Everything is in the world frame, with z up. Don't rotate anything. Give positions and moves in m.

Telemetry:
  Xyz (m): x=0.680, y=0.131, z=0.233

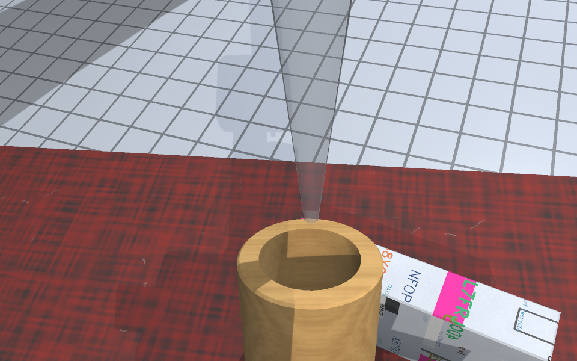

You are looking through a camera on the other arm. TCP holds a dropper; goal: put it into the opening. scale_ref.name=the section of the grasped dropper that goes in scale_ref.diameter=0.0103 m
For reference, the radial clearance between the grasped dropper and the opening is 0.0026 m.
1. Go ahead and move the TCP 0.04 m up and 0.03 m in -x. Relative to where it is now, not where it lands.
x=-0.030, y=0.000, z=0.040
